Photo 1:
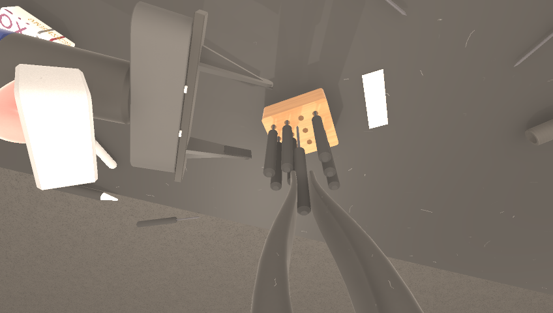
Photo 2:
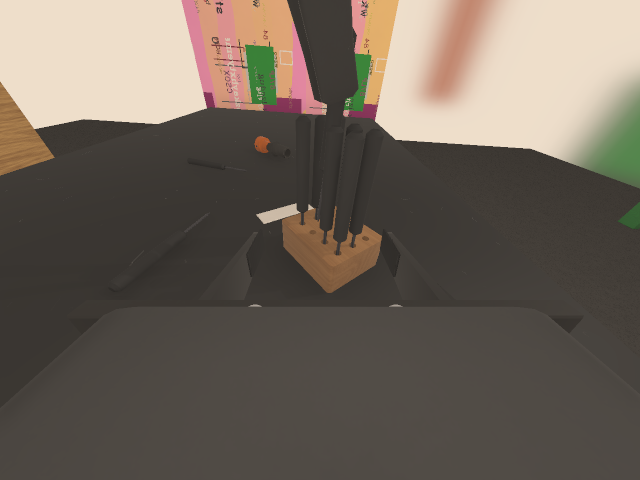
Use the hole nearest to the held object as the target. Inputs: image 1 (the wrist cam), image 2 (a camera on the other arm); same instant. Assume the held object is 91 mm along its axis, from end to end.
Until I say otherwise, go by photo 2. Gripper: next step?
Tilt the held object's tail end 4 degrees left and 2 degrees toward the camera, pivoting on its tip. Move the held object 3 mm left and 3 mm away from the camera. Then slide it straight in.
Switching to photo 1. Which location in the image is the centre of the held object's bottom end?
[297, 125]
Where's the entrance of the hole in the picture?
[301, 118]
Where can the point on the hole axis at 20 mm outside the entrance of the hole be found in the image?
[302, 129]
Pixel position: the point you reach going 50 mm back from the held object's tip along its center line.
[300, 164]
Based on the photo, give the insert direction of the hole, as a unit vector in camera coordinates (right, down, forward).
[0.03, -0.57, 0.82]
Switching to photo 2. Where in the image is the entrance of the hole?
[312, 232]
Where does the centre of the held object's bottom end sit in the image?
[317, 222]
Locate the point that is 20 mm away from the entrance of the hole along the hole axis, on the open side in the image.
[314, 206]
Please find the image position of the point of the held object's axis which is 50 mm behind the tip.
[330, 139]
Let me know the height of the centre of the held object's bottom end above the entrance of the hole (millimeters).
10 mm
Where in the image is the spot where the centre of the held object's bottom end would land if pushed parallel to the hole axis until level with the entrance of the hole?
[317, 234]
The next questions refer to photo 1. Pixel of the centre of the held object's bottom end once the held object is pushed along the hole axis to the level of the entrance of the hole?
[296, 120]
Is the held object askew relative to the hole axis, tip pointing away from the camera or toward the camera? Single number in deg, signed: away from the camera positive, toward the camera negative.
-5
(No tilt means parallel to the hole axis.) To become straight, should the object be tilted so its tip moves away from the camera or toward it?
It should be tilted so its tip moves away from the camera.
